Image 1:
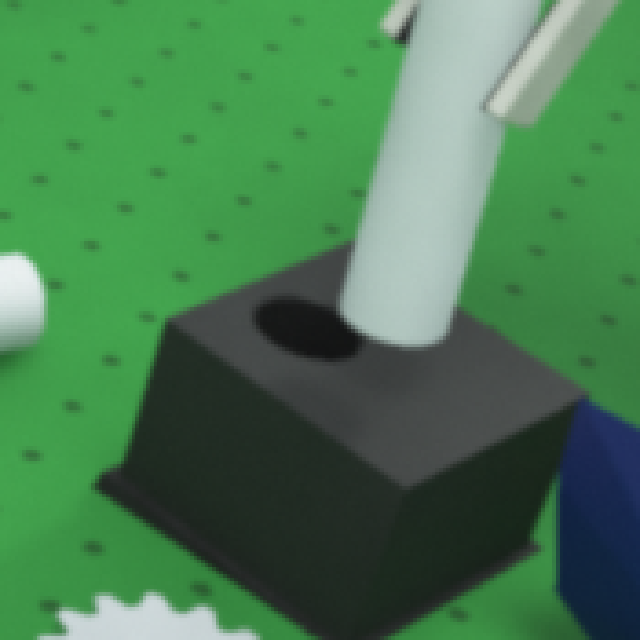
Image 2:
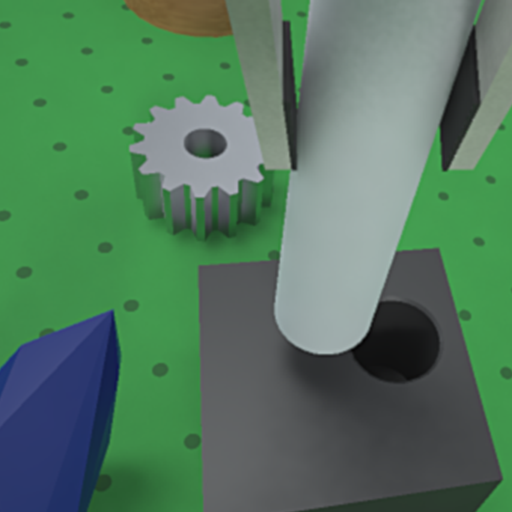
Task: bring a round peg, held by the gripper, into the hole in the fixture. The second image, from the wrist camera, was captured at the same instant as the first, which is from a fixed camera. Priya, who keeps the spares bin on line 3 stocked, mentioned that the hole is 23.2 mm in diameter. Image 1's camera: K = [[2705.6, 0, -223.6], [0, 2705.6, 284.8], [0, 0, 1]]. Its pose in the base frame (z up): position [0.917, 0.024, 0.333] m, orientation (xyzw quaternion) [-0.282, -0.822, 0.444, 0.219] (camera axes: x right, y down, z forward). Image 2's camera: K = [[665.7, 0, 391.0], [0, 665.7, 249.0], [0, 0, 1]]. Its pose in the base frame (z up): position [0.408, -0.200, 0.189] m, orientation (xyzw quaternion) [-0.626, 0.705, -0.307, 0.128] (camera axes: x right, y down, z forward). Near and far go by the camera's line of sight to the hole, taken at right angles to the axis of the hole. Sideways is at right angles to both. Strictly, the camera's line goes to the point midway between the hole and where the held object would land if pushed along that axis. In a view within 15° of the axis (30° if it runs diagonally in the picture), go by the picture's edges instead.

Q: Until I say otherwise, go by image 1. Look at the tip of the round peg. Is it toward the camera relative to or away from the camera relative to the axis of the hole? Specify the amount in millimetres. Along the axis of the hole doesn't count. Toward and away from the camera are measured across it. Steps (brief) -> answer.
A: Image 1: tip at (393, 316), hole at (308, 326)
Image 2: tip at (323, 310), hole at (395, 338)
Let g be the gap along the axis, d the offset away from image 1's camera, and s the offset to the right in image 1
s ≈ 15.8 mm
In image 1 it looks 7.3 mm out along the axis: 0.85 g + 0.52 d - 0.01 s = 7.3
In image 2 it looks 1.5 mm out along the axis: 0.5 g - 0.52 d - 0.7 s = 1.5
Solving: g = 14.8 mm, d = -9.9 mm
Answer: Toward, 9.9 mm
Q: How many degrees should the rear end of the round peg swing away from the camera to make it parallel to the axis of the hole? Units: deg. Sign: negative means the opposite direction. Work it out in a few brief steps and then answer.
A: If it were straight, the round peg would be seen about 59° from end-on
It's seen about 61° from end-on
Its rear end leans 61 - 59 = 2° away from the camera, so its tip points toward the camera
Answer: -2
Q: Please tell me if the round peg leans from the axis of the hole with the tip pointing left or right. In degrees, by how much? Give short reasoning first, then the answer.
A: Tip at (393, 316)
50 mm back along its center line: (453, 100)
If it were straight, that would be at (466, 108)
The difference has a component of 15.4 px left
At about 5.24 px/mm, that's 15.4 / 5.24 = 2.9 mm
Its rear end leans asin(2.9 / 50) = 3° that way, so its tip points right
Answer: Right, 3 degrees
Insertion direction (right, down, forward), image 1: [-0.16, 0.82, 0.55]
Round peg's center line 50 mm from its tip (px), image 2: (358, 157)
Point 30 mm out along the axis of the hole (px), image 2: (414, 270)
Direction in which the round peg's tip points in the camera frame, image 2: [-0.20, 0.59, 0.78]
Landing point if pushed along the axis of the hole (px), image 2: (320, 341)
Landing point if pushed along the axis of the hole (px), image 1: (373, 374)
